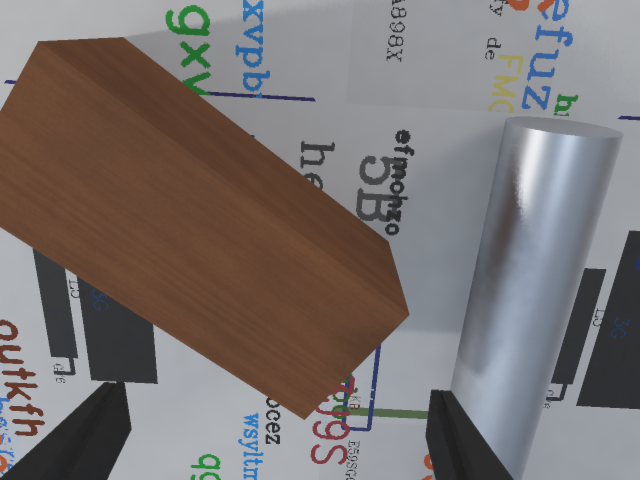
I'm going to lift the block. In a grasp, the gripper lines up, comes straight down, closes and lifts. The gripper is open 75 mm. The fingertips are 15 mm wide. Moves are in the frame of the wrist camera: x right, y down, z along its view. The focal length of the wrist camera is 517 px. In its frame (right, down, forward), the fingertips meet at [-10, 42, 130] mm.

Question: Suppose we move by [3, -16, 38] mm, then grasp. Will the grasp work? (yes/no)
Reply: no

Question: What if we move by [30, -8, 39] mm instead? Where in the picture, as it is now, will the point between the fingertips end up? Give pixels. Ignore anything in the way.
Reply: [380, 344]

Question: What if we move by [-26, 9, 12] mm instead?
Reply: [187, 428]

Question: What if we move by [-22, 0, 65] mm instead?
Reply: [233, 352]
